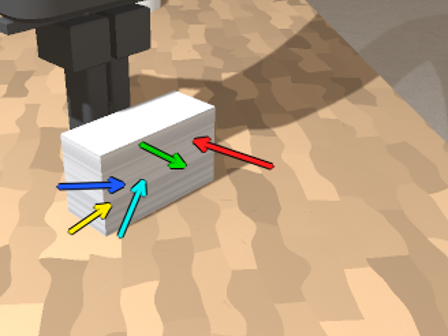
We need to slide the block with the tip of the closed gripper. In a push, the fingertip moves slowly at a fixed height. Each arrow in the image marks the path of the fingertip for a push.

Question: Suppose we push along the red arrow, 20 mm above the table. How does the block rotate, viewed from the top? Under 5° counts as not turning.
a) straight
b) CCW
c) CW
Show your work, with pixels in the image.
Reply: The push goes from (271, 166) to (195, 141).
In the image, it goes mostly left.
The center of mass is at (142, 158). Projected to the push's height, it's at (142, 163).
The push's line passes above the center of mass.
Pushing left, above the center of mass, turns it counterclockwise.
Answer: b
